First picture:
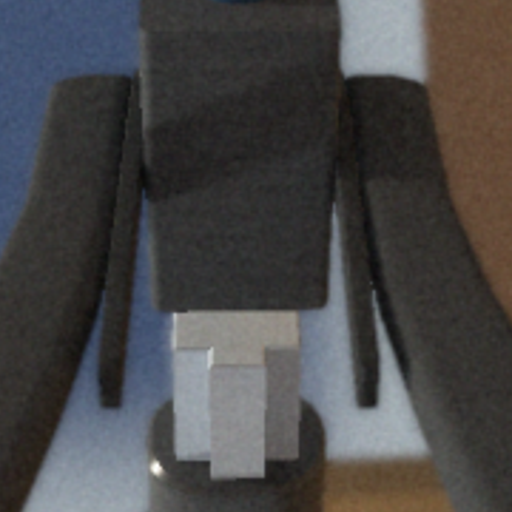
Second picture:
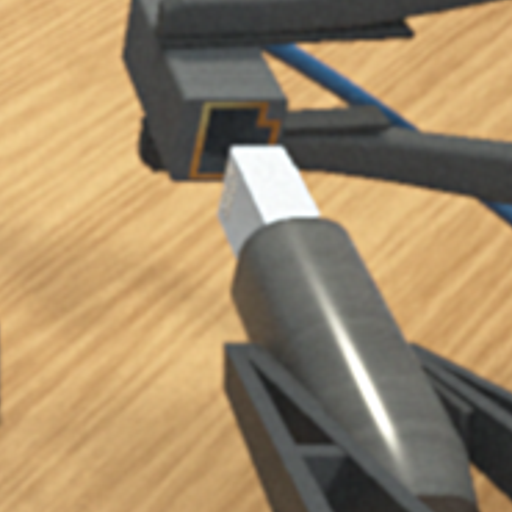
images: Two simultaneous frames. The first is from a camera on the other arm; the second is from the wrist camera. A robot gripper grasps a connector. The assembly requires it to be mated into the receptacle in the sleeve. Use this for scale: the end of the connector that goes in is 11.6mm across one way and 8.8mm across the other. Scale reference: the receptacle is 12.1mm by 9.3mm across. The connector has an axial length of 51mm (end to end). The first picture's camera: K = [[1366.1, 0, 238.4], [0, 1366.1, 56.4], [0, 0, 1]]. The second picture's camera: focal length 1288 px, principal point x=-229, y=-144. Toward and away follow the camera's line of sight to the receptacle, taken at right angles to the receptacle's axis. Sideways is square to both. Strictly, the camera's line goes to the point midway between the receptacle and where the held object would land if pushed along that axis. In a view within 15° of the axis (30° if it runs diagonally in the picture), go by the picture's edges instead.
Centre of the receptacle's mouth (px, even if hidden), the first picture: x=238, y=254
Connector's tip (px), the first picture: x=236, y=322
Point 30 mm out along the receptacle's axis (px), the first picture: x=238, y=482
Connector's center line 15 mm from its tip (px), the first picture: x=236, y=434
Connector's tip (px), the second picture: x=248, y=180
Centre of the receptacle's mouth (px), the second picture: x=228, y=140
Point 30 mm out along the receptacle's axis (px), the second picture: x=309, y=312
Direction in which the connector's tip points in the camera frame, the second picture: [0.00, -0.47, 0.88]
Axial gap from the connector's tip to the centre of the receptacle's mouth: 8.1 mm
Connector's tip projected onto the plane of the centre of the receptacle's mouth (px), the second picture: x=229, y=139
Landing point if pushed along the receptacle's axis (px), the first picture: x=236, y=254
